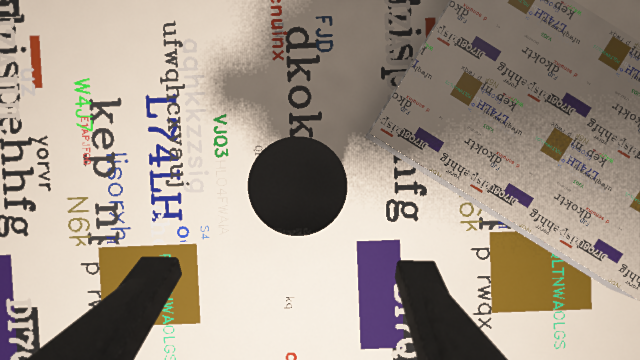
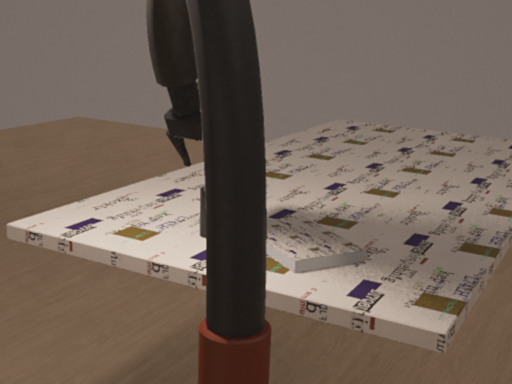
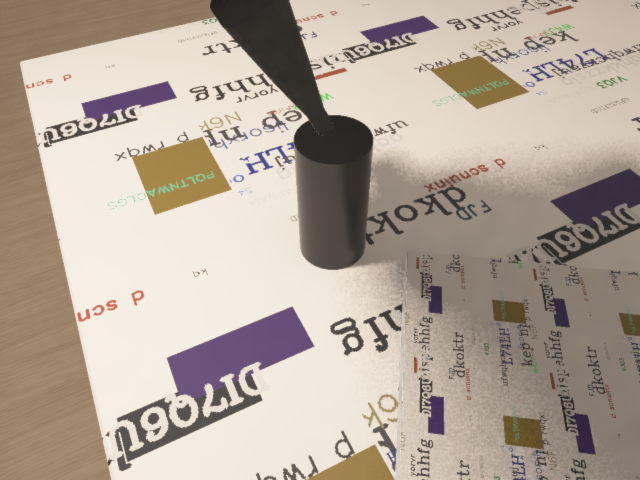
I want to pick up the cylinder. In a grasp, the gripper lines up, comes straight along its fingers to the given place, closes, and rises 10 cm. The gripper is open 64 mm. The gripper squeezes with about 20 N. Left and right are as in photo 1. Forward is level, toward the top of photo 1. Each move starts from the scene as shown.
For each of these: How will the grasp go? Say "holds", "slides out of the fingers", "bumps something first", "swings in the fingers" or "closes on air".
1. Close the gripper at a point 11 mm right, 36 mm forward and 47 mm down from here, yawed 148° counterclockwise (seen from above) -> slides out of the fingers
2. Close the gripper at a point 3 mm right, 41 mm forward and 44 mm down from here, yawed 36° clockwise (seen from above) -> slides out of the fingers
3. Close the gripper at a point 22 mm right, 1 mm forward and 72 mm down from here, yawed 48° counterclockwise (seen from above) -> closes on air
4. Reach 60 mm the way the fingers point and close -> holds
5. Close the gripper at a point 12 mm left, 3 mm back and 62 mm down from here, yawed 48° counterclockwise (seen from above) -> bumps something first
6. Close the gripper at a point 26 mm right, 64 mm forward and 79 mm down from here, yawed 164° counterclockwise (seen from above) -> closes on air
